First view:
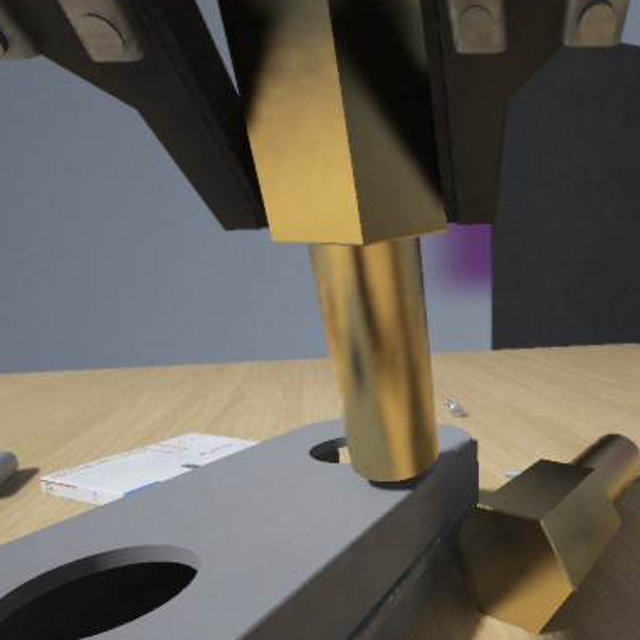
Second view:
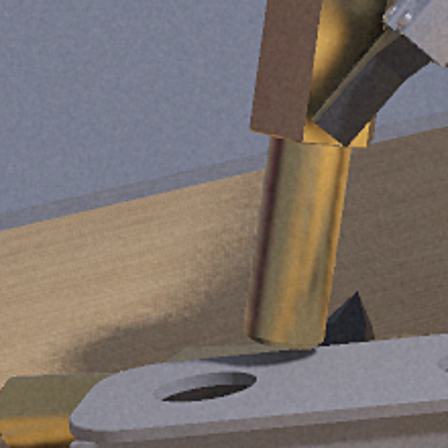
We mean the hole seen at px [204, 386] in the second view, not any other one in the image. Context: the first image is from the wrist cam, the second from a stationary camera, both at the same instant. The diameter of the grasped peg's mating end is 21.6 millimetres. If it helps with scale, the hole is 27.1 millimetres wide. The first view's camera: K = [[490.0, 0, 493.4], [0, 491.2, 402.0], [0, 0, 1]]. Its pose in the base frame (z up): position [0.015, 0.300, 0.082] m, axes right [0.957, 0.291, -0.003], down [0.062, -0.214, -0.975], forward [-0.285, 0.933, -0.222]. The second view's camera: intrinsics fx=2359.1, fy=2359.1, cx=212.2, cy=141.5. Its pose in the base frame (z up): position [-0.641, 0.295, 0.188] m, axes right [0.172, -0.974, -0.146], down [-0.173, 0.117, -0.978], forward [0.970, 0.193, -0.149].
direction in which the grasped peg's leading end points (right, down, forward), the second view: [-0.13, 0.98, 0.13]
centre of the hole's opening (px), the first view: [357, 447]
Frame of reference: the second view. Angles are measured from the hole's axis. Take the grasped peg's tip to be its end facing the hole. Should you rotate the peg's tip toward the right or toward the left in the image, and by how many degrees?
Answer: Toward the right, 16°
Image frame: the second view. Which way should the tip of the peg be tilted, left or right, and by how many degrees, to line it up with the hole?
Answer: Right, 16 degrees
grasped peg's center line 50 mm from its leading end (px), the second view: [308, 155]
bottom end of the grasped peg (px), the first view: [396, 460]
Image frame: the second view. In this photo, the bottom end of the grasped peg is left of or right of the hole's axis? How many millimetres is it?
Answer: right, 22 mm
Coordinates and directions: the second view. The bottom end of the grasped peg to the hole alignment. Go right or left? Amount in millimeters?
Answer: left, 22 mm
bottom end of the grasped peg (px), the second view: [282, 341]
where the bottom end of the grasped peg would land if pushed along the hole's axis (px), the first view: [397, 476]
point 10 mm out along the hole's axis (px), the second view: [199, 349]
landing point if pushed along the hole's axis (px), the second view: [284, 356]
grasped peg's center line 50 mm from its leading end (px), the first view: [367, 256]
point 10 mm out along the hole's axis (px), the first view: [354, 415]
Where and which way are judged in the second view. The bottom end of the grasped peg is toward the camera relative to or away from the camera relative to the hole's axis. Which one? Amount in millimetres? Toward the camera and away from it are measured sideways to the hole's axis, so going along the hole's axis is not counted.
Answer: away, 19 mm
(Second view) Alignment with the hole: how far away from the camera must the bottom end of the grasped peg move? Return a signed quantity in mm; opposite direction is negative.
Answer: -19
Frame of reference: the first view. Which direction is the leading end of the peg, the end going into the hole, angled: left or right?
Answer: right
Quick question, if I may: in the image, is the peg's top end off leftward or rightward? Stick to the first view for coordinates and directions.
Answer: It is off 5° leftward.
